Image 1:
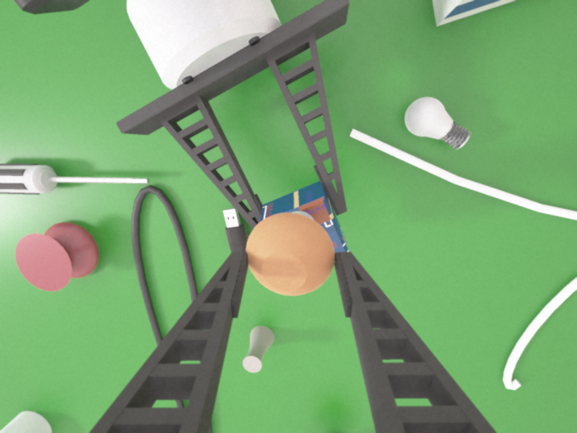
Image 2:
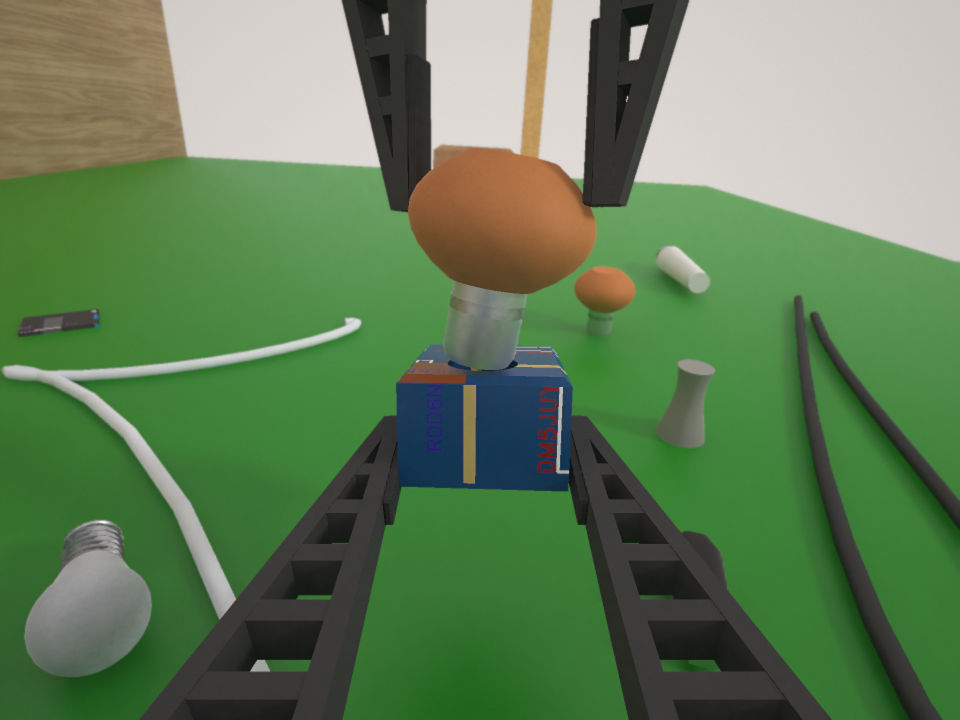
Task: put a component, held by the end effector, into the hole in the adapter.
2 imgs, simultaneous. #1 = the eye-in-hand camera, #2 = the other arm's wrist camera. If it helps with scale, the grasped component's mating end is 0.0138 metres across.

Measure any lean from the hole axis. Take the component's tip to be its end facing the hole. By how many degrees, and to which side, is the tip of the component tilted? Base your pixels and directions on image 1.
11° to the right
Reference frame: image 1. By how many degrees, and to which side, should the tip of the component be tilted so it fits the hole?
11° to the left
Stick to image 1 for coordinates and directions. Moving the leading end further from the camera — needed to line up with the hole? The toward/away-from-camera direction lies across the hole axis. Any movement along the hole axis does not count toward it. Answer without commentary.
yes
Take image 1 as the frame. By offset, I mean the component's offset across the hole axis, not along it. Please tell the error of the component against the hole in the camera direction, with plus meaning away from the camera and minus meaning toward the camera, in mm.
-5.6 mm
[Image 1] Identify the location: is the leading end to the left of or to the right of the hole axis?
left
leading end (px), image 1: (300, 223)
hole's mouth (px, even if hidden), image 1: (303, 231)
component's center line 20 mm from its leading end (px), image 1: (292, 246)
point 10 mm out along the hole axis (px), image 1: (304, 243)
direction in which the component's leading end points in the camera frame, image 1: [0.18, -0.43, 0.89]
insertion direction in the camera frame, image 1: [0.00, -0.43, 0.90]
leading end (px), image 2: (477, 359)
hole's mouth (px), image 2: (482, 363)
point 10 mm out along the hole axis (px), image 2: (483, 313)
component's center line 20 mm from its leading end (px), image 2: (496, 254)
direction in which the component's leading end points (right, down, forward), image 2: [-0.18, 0.95, 0.26]
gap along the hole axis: 2.0 mm
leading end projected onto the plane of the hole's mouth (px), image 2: (477, 369)
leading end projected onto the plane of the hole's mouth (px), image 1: (300, 221)
